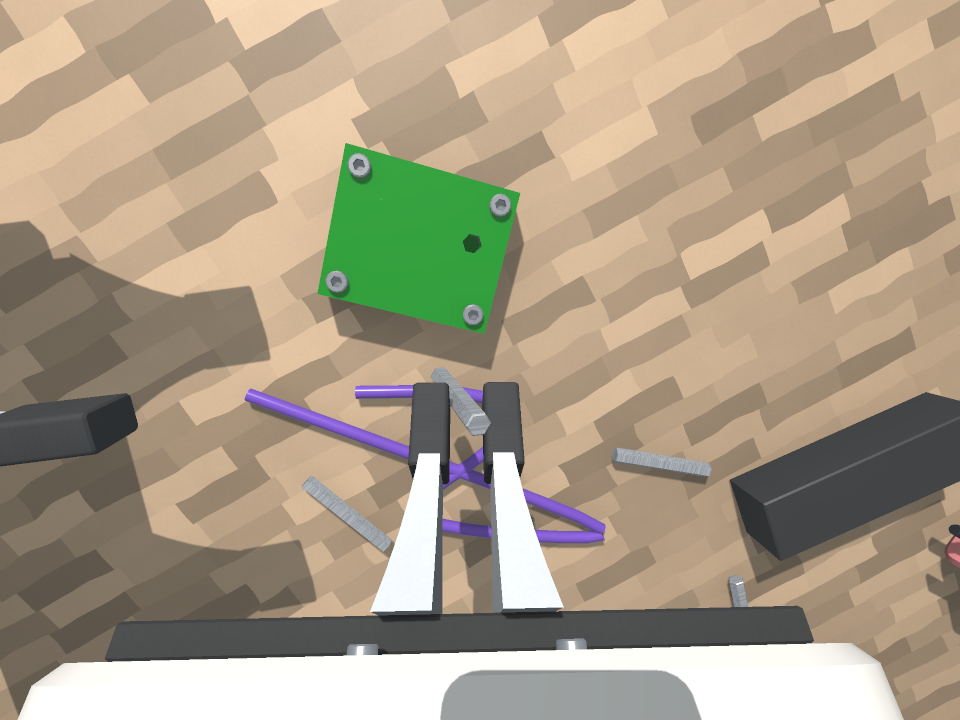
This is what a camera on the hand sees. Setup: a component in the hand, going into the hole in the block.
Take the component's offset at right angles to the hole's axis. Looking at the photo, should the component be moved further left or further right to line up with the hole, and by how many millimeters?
Further right, 11.5 mm
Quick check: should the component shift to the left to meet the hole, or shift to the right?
It should shift to the right.
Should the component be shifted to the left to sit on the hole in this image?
No
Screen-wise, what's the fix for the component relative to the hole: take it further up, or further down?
Take it further up on the screen.
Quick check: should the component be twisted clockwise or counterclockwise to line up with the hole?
clockwise
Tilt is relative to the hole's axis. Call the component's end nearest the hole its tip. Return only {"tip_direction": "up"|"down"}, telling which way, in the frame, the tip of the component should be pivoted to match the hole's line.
{"tip_direction": "down"}
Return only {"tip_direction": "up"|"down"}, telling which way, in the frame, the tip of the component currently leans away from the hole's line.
{"tip_direction": "up"}
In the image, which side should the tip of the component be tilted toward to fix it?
Right
